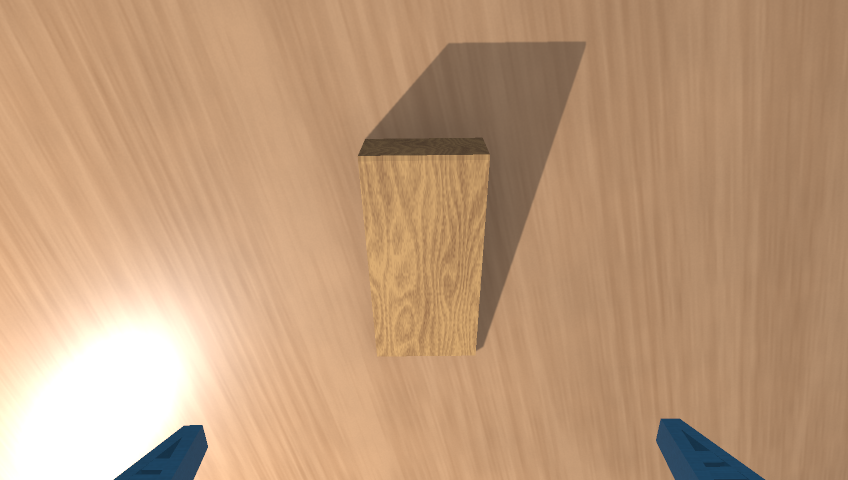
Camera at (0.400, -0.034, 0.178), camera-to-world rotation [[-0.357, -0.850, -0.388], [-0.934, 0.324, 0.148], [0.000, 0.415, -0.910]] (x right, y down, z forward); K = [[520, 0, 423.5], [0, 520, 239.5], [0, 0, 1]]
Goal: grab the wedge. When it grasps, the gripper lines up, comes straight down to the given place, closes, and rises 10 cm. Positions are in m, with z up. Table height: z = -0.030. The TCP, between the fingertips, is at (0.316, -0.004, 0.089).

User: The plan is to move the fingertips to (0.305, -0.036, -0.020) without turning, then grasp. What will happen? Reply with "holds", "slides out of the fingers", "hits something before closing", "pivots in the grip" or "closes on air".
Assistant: hits something before closing
